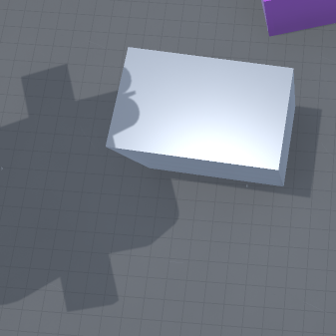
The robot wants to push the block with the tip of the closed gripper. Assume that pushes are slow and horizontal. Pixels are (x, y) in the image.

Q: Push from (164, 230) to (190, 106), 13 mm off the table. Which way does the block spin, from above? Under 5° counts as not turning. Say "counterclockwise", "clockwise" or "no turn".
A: clockwise
